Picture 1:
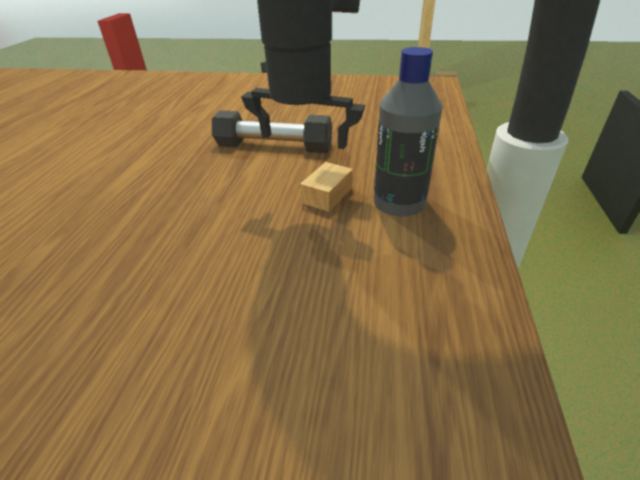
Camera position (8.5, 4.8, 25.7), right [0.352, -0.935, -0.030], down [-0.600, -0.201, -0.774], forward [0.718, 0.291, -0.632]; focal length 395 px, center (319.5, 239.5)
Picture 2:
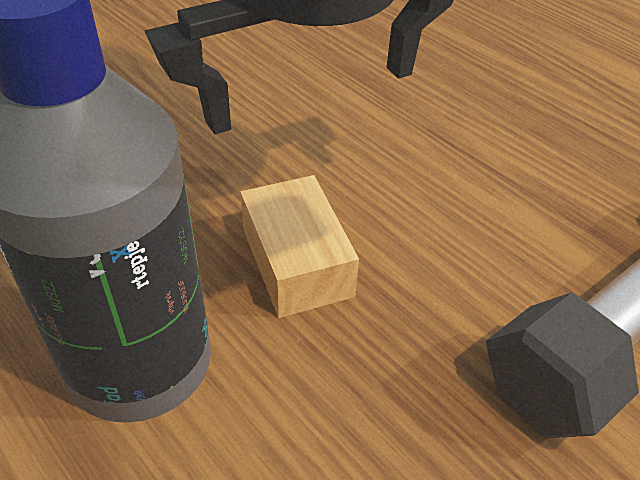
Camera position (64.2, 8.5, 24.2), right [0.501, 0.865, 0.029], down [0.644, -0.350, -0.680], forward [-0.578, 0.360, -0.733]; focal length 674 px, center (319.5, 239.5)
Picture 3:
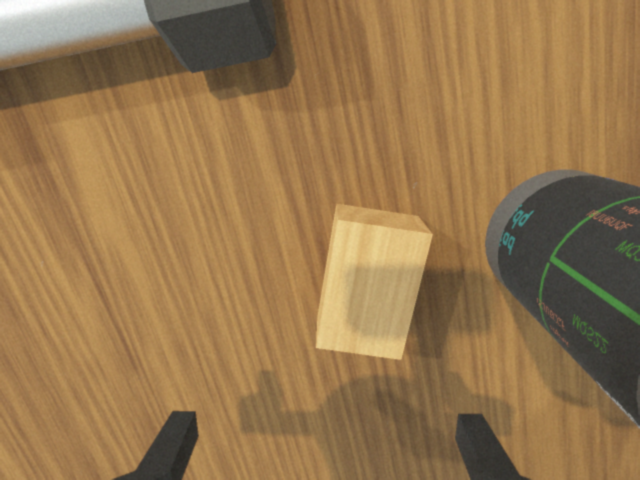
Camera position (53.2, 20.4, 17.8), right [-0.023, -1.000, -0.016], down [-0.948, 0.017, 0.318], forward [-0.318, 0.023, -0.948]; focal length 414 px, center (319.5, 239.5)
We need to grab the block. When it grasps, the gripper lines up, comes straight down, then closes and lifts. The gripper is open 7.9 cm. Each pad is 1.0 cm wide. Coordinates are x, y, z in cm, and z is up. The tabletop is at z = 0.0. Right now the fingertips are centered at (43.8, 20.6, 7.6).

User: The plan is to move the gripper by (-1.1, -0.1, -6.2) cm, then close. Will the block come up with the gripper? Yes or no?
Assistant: No
